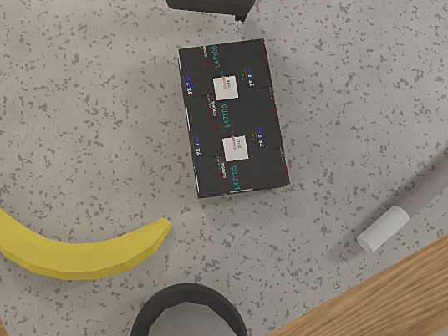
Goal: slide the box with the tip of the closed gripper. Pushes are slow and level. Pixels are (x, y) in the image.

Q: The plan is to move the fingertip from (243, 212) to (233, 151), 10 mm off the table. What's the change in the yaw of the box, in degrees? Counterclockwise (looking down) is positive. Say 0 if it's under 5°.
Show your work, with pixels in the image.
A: In the image, it goes mostly up.
The center of mass is at (230, 118).
The push's line passes through the center of mass.
Pushing up, through the center of mass, slides it with almost no turn.
Answer: 0
